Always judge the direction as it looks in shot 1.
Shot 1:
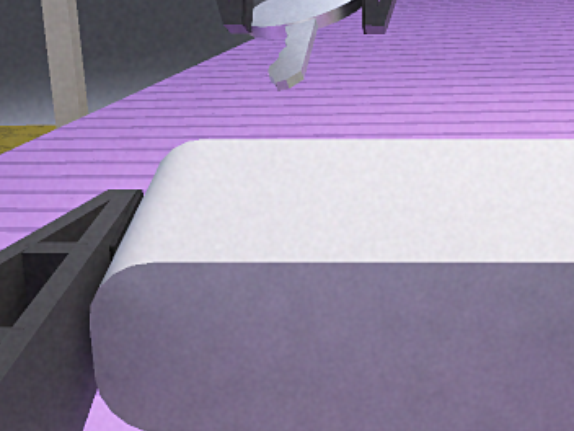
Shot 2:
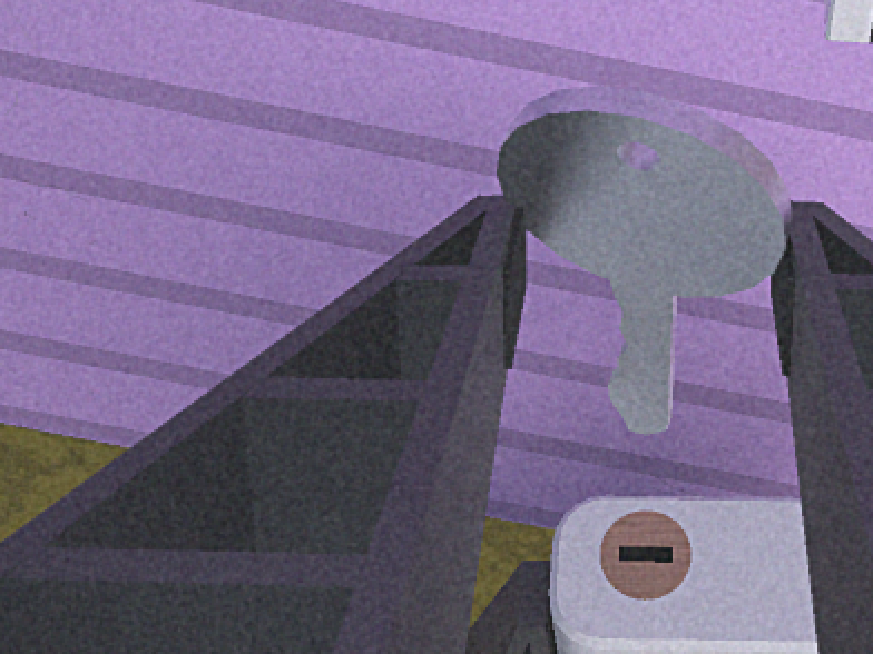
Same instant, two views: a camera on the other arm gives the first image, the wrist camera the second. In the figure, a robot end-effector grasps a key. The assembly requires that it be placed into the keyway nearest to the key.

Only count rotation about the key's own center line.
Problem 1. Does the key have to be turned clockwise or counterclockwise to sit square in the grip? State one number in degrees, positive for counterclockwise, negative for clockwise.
-15.4
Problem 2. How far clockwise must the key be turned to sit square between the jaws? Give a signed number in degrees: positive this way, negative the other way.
15.4
